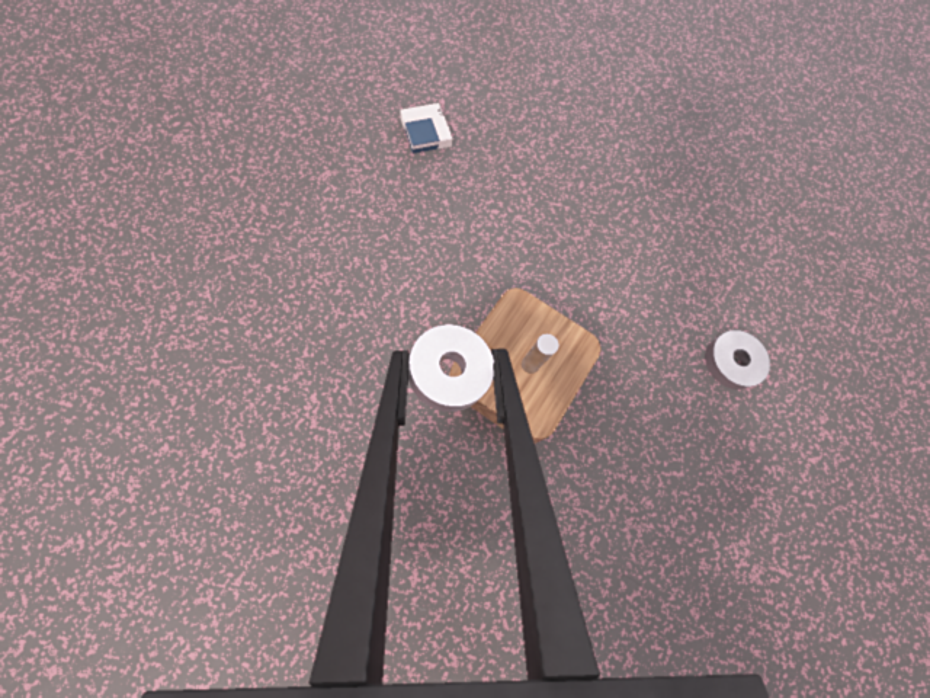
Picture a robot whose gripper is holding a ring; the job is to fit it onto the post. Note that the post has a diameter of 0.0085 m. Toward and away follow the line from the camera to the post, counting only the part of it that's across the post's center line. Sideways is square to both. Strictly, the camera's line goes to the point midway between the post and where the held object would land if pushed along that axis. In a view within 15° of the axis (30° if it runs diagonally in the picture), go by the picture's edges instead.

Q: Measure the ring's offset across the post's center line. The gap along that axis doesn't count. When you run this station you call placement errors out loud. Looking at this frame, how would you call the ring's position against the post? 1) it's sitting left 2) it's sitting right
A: 1
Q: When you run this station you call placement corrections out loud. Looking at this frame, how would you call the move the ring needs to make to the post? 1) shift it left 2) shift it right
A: 2
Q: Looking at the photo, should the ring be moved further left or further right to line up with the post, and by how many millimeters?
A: Further right, 26.6 mm
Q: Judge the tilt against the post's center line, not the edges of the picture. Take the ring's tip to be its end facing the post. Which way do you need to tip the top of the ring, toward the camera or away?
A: toward
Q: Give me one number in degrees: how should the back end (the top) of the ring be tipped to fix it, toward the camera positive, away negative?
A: +7°
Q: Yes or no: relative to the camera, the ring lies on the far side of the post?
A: No
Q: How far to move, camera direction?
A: 34.2 mm away from the camera.
